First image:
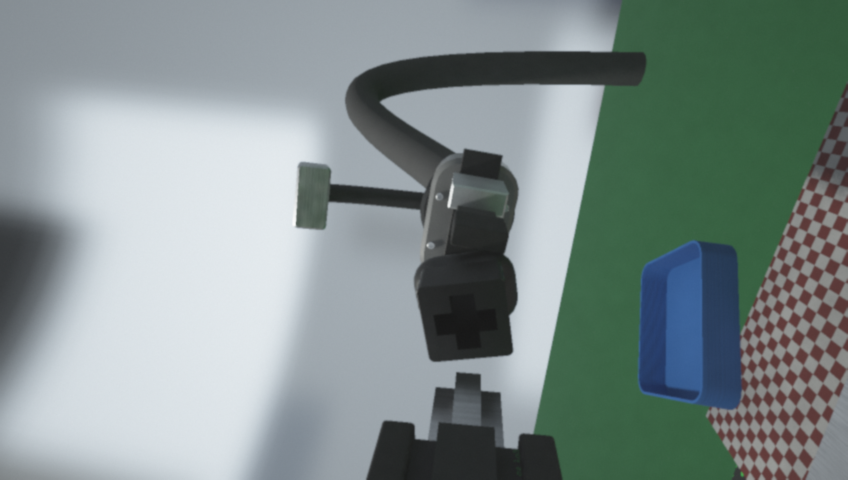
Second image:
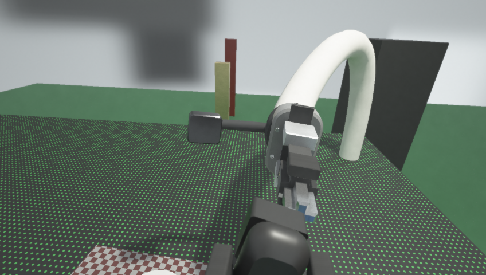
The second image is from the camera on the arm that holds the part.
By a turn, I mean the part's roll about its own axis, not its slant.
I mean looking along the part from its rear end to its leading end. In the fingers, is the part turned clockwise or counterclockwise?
Clockwise

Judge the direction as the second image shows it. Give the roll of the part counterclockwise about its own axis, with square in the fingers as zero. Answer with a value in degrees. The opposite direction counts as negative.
-19
